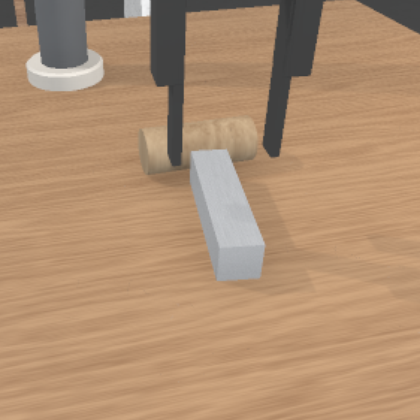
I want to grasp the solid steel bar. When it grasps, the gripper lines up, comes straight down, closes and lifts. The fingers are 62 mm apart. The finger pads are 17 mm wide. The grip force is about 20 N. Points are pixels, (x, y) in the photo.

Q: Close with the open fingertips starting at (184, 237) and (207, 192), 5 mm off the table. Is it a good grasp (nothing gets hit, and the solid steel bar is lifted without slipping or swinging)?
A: No
